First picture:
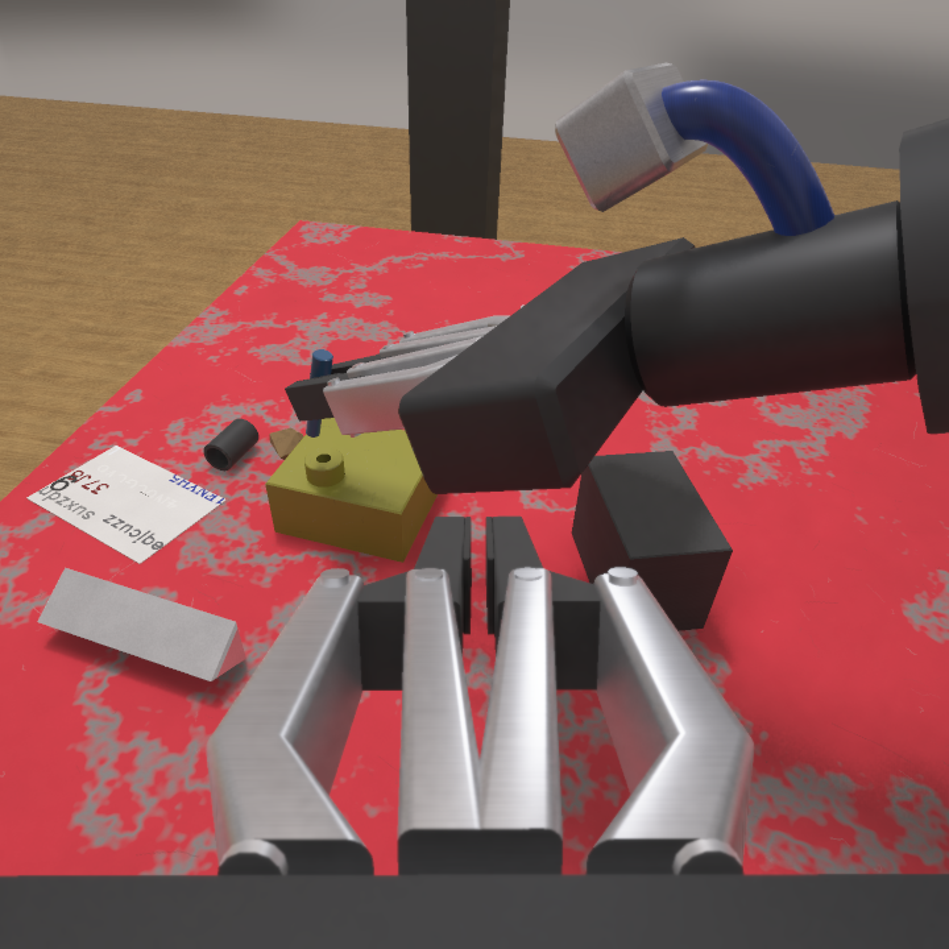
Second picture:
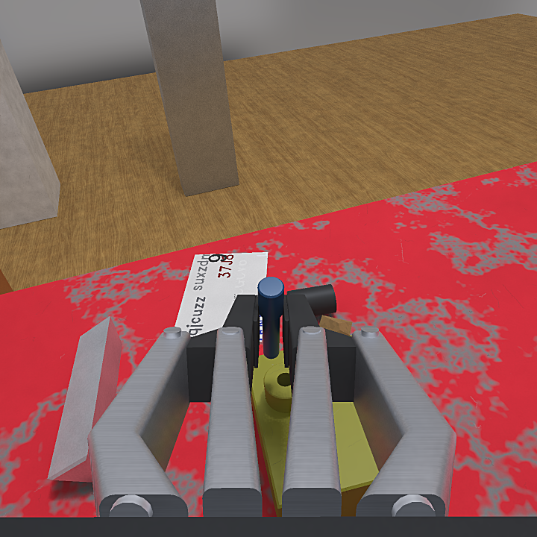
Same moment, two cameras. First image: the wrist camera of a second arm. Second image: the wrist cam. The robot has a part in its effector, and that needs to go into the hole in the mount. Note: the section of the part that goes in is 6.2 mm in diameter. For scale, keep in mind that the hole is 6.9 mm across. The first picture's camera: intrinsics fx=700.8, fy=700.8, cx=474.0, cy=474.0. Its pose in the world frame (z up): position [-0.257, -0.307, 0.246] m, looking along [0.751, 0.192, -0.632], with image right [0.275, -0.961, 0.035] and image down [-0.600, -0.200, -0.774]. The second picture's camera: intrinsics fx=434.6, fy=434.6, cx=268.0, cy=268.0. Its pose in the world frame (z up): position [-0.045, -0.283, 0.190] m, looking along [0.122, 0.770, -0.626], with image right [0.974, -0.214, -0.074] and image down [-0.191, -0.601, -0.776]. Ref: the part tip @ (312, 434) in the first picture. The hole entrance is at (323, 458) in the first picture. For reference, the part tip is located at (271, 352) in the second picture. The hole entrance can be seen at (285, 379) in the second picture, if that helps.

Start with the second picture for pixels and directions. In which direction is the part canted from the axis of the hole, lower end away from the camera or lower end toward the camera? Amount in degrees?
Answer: Away, 12 degrees
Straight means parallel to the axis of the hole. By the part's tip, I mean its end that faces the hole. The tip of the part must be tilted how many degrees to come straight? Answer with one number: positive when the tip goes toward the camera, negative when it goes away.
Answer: +12°
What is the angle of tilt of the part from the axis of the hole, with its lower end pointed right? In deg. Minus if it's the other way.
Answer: -3
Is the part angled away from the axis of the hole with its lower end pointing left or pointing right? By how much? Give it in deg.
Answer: Left, 3 degrees
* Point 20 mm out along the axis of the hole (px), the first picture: (319, 423)
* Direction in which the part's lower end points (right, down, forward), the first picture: [-0.25, 0.72, 0.64]
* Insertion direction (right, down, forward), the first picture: [-0.04, 0.77, 0.63]
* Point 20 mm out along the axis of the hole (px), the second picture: (282, 347)
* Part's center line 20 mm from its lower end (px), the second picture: (271, 325)
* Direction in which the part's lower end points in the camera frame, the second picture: [0.01, 0.63, 0.78]
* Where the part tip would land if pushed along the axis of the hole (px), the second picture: (274, 379)
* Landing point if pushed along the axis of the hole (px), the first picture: (316, 463)
